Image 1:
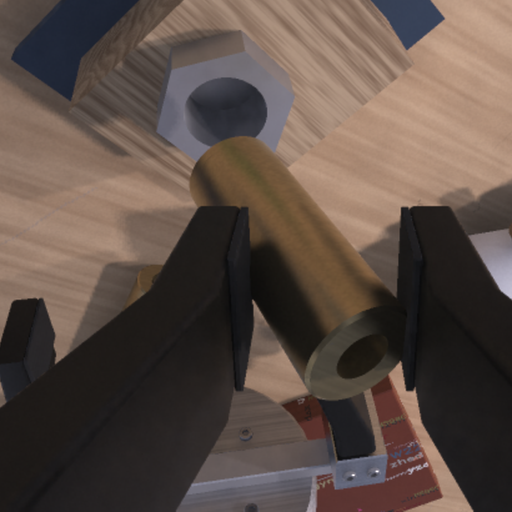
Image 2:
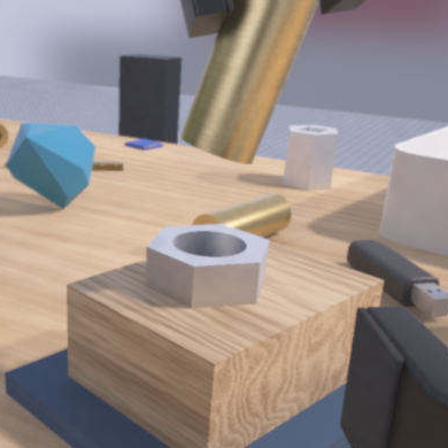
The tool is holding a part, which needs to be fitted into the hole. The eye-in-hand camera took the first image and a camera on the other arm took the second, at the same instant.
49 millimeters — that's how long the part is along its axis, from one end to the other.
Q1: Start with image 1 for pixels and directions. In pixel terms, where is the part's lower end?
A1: (233, 176)
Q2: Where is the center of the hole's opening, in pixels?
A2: (226, 114)
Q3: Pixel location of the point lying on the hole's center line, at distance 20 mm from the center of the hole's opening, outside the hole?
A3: (232, 166)
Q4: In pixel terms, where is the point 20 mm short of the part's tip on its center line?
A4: (277, 237)
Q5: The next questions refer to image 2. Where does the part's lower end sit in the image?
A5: (216, 149)
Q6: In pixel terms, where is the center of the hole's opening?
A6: (209, 243)
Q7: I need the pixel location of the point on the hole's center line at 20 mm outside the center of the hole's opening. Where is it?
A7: (215, 163)
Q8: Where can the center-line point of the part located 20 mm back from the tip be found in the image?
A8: (249, 64)
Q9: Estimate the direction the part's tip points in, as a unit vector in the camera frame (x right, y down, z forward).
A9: [-0.32, 0.88, 0.36]
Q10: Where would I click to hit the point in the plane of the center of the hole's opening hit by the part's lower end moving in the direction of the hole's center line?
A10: (209, 243)
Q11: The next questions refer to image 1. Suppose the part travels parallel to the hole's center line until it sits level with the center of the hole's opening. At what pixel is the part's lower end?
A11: (226, 114)
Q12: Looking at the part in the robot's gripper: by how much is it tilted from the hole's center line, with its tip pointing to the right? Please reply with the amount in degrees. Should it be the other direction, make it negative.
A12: -18
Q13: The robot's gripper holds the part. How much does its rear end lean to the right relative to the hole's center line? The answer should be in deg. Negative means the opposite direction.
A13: 18
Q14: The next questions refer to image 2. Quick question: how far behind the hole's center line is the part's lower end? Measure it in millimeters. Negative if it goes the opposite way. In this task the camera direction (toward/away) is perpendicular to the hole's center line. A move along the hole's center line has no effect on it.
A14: 0.1
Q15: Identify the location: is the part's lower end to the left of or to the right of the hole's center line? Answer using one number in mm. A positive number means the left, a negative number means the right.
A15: 0.0
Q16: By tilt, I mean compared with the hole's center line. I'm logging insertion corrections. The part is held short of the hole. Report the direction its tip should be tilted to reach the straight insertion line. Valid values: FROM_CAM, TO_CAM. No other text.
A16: FROM_CAM
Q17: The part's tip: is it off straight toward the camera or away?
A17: Toward, by 4°.
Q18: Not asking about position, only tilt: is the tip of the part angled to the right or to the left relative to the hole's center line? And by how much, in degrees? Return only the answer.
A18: 17 degrees left
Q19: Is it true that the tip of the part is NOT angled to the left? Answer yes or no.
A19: no
